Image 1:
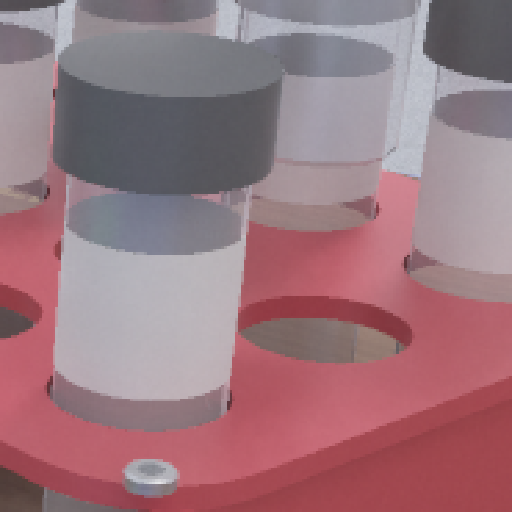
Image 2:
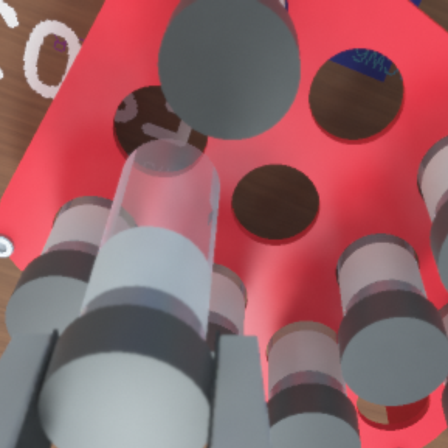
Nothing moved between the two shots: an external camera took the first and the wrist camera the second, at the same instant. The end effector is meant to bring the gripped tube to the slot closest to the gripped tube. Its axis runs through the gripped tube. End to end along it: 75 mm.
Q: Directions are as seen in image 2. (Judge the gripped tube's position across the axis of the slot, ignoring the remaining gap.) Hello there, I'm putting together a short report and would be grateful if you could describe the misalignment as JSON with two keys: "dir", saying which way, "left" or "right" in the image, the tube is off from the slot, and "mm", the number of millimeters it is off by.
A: {"dir": "right", "mm": 5.1}

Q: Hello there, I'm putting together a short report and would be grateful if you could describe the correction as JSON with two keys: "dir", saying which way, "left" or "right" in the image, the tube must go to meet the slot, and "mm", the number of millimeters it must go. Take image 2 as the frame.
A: {"dir": "left", "mm": 5.1}

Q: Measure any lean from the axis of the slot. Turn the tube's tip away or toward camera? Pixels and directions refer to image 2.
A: away

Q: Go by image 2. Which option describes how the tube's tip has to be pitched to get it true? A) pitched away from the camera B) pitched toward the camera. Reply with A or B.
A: A
